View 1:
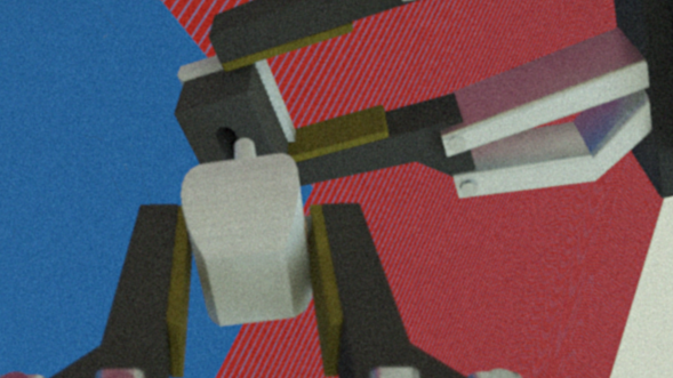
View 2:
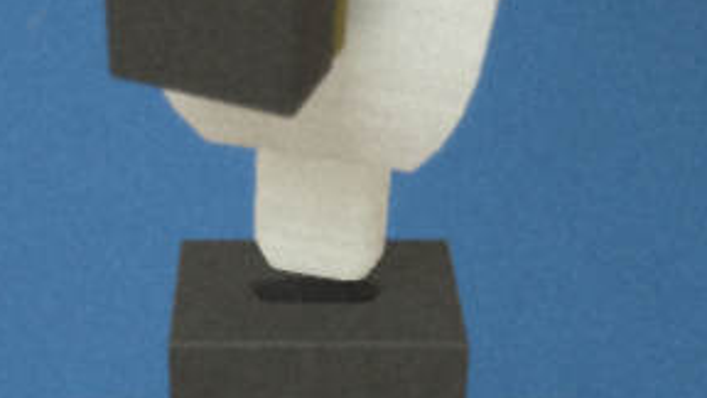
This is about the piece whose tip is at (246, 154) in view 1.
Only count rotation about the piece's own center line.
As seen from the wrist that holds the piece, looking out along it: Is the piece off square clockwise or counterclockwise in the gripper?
counterclockwise
